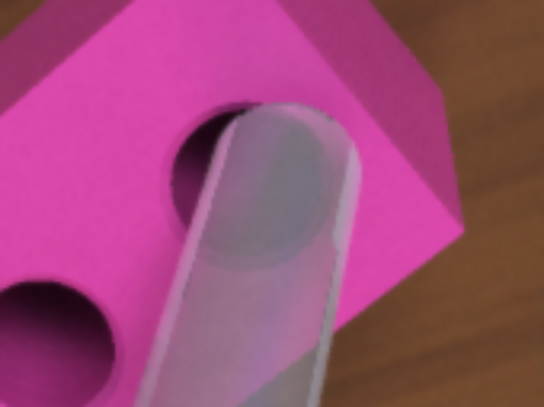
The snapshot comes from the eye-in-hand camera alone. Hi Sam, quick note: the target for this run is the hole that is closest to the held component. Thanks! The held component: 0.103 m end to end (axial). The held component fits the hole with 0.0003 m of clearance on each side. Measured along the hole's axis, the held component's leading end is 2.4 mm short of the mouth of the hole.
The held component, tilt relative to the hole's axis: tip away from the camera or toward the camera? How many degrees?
toward, 7.4°
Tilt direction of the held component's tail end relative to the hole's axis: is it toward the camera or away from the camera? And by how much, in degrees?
away, 7.4°
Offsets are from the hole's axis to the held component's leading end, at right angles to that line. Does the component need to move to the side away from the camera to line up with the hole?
Yes
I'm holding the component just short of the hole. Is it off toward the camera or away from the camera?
It's off toward the camera.
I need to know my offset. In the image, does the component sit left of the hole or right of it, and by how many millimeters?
Right of it, 4 mm
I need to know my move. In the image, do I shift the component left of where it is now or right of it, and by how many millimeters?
Left of it, 4 mm
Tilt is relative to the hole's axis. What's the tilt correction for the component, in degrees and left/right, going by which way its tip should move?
4.7° left
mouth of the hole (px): (245, 187)
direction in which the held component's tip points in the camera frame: [0.16, -0.58, 0.80]
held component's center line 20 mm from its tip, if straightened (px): (284, 238)
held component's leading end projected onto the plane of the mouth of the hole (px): (287, 161)
